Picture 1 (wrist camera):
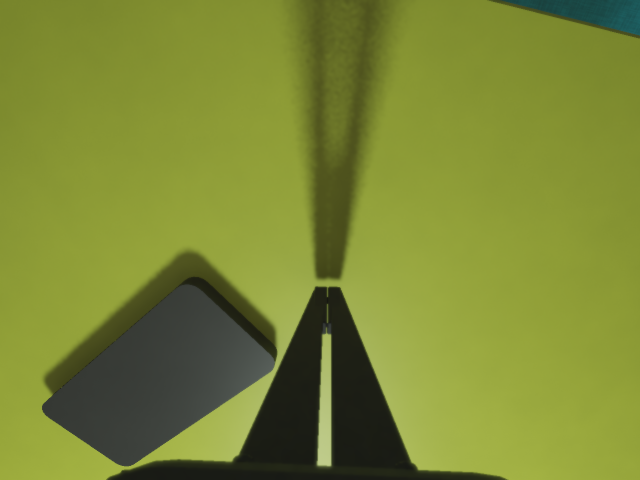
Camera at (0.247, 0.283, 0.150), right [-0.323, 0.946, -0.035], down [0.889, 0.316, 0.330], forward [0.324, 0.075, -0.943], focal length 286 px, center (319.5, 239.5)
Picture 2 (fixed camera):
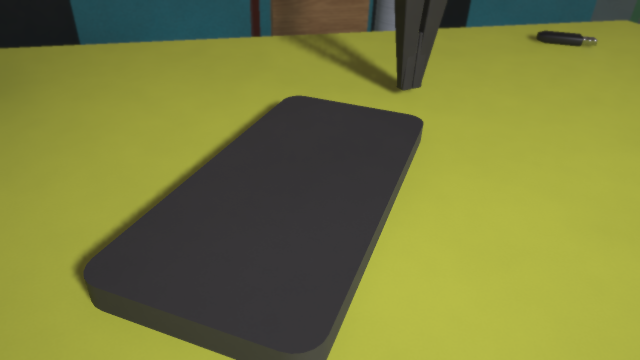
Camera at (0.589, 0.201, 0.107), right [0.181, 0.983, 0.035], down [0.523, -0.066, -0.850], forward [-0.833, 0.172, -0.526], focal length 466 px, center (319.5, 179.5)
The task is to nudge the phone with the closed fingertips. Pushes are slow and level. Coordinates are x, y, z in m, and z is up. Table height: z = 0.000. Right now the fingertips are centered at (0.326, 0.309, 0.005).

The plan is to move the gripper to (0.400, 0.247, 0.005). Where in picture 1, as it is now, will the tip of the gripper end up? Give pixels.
(198, 358)

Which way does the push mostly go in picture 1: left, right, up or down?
left

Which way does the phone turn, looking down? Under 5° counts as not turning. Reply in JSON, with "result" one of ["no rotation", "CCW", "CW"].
{"result": "no rotation"}
